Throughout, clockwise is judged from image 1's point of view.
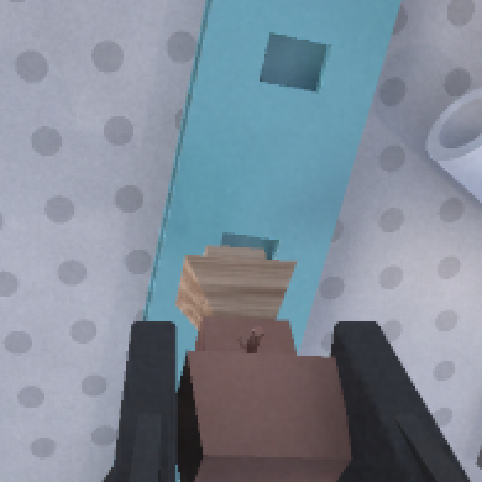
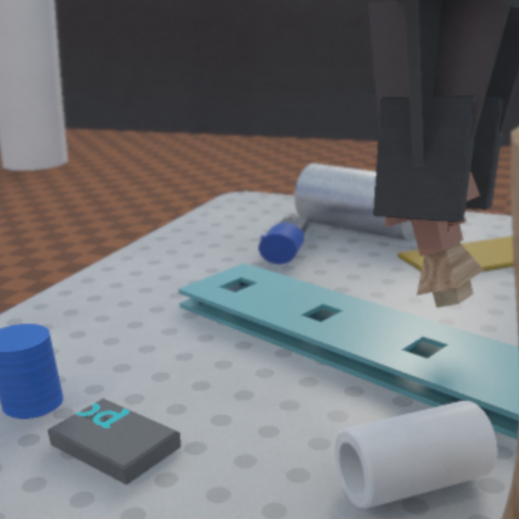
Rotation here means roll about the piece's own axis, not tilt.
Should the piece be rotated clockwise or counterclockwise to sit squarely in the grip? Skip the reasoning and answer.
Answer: Counterclockwise
